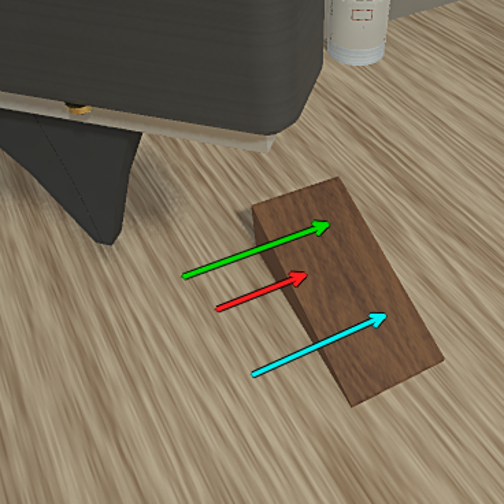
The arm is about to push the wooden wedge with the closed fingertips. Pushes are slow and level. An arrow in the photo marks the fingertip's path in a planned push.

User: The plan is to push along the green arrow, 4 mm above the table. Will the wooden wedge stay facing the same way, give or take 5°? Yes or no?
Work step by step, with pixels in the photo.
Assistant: The push goes from [184, 276] to [326, 224].
In the photo, it goes mostly right.
The center of mass is at [329, 266]. Projected to the push's height, it's at [328, 275].
The push's line passes above the center of mass.
Pushing right, above the center of mass, turns it clockwise.
Answer: No
